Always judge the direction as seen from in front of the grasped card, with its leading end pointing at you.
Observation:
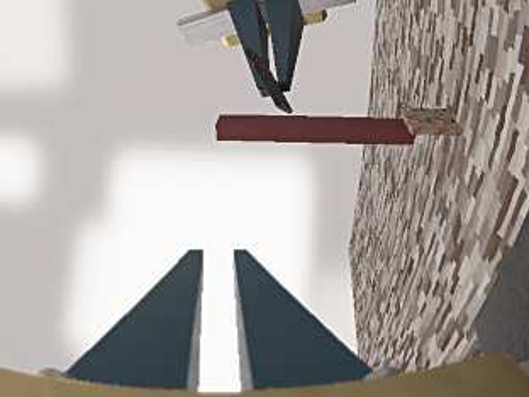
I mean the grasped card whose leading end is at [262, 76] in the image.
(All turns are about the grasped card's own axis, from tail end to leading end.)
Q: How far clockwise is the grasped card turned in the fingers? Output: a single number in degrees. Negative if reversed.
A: -16
